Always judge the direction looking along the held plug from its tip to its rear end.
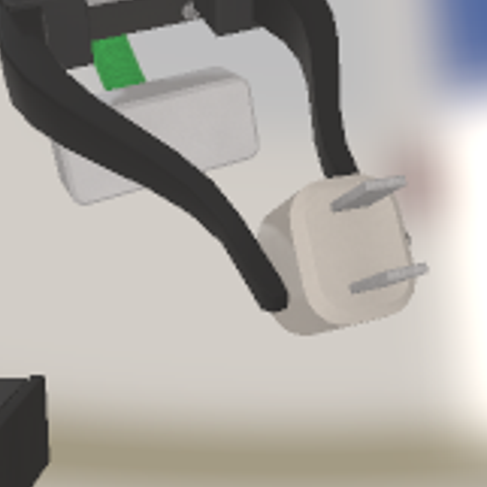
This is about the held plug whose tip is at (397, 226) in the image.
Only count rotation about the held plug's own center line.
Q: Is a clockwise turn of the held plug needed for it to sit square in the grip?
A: No
